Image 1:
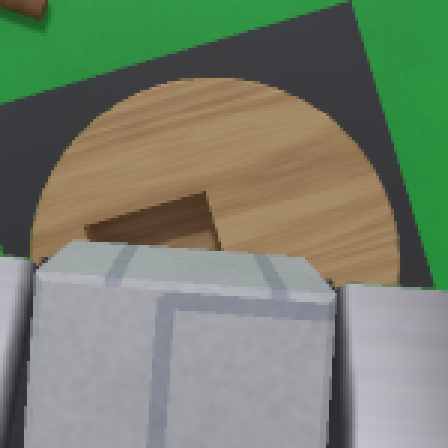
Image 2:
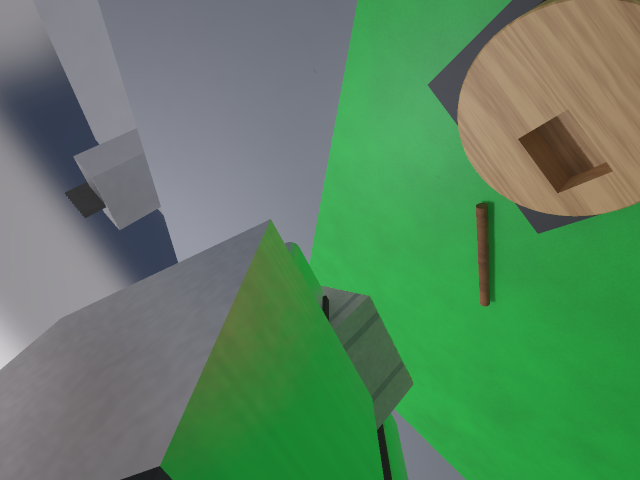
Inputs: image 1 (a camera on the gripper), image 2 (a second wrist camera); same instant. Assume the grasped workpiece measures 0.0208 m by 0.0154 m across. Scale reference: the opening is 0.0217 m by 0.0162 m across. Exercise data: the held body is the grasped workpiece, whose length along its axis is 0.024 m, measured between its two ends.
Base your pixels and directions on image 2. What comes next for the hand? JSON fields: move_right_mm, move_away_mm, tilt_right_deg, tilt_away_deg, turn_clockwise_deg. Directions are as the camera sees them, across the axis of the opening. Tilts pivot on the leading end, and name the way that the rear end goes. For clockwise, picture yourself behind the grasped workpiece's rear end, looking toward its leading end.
{"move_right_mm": 5.7, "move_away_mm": 1.1, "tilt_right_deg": 0, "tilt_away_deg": 0, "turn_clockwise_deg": -20}
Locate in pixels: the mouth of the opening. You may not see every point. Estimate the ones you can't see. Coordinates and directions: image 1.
(157, 254)
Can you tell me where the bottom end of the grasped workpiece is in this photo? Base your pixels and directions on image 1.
(181, 332)
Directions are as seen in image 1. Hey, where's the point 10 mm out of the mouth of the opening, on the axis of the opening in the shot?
(155, 261)
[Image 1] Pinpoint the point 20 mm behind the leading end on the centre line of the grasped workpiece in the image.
(177, 380)
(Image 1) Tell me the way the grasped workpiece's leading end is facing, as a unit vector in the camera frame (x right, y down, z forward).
[0.07, 0.00, 1.00]
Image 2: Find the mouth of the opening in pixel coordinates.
(562, 154)
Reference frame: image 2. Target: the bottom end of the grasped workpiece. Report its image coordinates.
(365, 330)
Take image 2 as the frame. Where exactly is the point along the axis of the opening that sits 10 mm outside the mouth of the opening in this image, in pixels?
(548, 169)
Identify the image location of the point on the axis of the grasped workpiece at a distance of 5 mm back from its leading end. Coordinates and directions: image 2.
(348, 348)
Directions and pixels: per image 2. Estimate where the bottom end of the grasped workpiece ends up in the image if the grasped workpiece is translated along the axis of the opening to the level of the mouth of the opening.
(548, 140)
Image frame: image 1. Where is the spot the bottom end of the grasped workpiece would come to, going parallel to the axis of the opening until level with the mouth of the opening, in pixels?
(188, 239)
